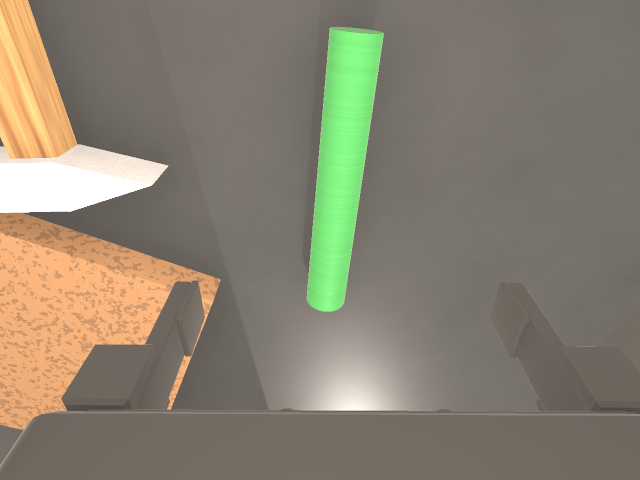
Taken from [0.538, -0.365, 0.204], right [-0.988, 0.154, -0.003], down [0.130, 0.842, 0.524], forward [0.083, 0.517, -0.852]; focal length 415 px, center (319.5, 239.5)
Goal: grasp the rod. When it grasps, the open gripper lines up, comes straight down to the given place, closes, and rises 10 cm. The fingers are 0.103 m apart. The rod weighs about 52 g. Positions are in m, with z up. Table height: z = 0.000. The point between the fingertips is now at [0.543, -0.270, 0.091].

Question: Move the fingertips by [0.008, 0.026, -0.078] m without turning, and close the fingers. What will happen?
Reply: It's held firmly, and lifts cleanly.

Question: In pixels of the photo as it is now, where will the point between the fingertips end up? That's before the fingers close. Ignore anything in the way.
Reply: [331, 245]

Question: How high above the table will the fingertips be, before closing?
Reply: 0.012 m

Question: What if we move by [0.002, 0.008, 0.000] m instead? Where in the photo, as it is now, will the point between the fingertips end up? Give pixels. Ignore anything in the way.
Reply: [345, 316]

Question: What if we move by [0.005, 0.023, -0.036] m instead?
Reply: [338, 289]

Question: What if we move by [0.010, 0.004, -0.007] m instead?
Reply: [322, 297]

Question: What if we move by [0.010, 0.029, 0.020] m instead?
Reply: [334, 404]

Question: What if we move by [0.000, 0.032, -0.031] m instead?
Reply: [352, 310]

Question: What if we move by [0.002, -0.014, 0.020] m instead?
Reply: [340, 307]

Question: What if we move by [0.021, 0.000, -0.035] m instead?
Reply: [295, 252]
